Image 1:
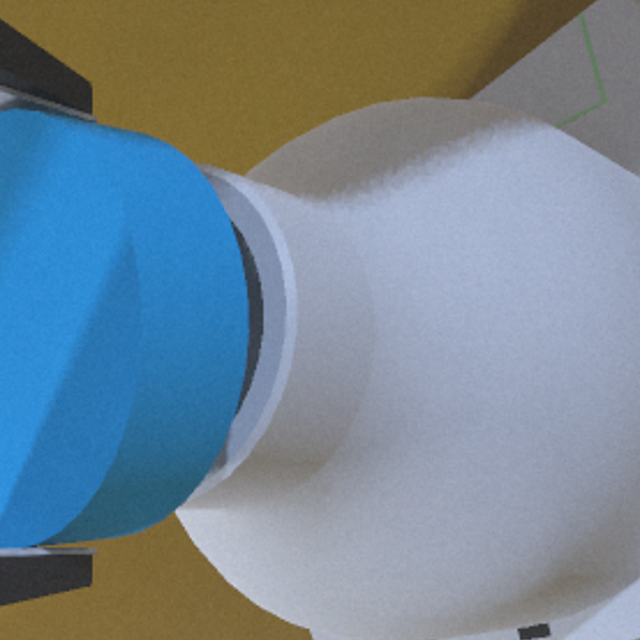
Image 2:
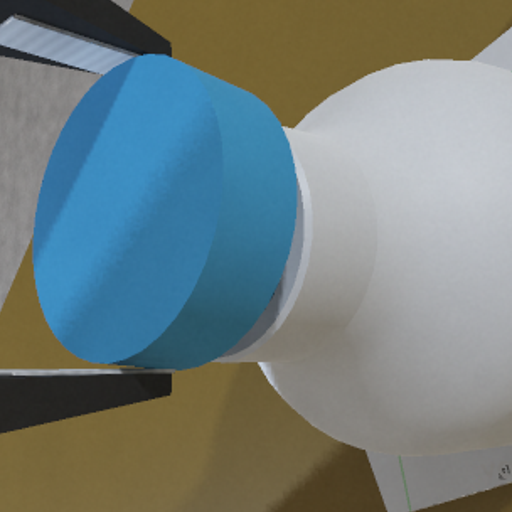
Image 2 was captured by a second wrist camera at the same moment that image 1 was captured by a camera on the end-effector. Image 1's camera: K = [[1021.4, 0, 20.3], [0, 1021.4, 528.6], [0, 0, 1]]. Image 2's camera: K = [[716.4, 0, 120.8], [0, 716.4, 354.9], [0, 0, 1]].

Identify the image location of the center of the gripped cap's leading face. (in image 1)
(96, 340)
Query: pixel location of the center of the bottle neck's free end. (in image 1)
(147, 337)
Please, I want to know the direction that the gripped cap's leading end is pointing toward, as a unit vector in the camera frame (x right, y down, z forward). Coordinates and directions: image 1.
[0.80, -0.08, 0.60]
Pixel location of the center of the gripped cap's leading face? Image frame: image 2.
(184, 229)
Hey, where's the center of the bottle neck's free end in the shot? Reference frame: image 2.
(214, 241)
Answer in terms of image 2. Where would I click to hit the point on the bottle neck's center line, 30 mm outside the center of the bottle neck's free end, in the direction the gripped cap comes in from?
(76, 225)
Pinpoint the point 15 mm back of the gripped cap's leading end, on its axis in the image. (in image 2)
(118, 212)
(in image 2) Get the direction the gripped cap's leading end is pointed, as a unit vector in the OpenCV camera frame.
[0.79, 0.08, 0.61]
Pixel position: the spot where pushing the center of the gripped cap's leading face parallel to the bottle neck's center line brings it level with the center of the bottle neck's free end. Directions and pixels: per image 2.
(219, 234)
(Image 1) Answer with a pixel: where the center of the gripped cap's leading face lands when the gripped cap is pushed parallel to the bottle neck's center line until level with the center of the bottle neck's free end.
(140, 348)
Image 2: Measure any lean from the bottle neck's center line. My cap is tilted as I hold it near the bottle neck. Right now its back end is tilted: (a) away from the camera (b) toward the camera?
b
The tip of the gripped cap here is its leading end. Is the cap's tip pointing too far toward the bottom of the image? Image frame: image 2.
Yes
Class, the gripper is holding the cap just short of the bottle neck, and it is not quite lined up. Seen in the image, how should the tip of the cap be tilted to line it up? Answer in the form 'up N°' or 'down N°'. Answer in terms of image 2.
up 5°
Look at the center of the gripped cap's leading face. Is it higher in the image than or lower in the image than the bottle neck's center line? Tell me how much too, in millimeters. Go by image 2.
Higher, 1.5 mm
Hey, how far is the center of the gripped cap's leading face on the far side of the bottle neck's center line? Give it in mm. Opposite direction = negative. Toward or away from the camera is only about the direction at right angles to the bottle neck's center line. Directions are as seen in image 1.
0.9
